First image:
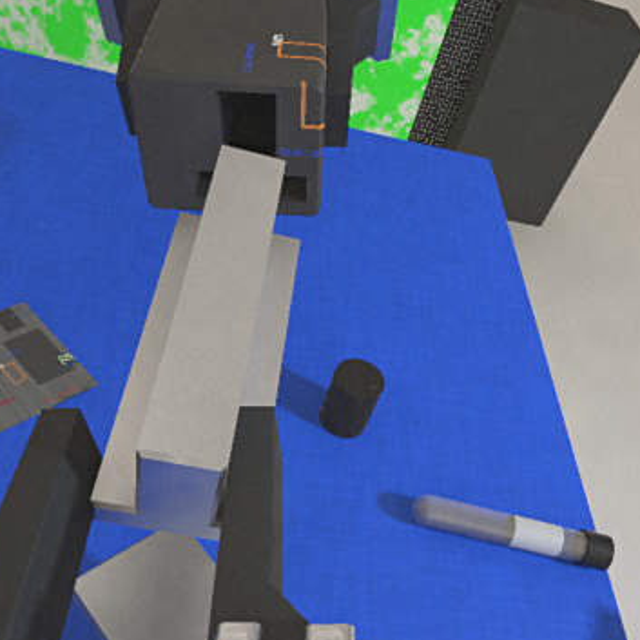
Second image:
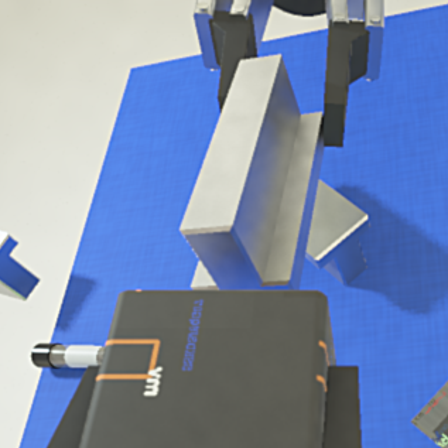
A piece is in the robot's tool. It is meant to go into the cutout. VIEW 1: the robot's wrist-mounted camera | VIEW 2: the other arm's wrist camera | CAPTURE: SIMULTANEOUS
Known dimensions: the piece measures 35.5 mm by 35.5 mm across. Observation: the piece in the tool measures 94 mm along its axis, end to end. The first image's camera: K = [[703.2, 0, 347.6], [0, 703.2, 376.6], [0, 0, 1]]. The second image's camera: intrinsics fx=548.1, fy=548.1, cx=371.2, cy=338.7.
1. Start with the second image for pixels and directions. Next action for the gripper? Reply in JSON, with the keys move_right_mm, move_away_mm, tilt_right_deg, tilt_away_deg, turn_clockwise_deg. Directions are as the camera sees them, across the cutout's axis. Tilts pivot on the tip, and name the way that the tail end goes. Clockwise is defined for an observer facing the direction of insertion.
{"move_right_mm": 0.1, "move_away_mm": -3.2, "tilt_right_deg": -5, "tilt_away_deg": -4, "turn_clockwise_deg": -11}
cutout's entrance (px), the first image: (248, 149)
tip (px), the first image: (245, 201)
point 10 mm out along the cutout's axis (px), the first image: (245, 167)
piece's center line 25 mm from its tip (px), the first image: (231, 263)
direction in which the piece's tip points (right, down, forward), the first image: [0.07, -0.80, 0.59]
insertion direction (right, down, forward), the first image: [-0.01, -0.75, 0.67]
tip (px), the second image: (228, 269)
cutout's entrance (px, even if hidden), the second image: (220, 326)
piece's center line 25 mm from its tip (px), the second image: (243, 214)
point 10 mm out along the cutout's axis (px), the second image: (224, 297)
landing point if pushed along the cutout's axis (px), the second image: (219, 331)
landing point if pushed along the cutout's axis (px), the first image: (252, 158)
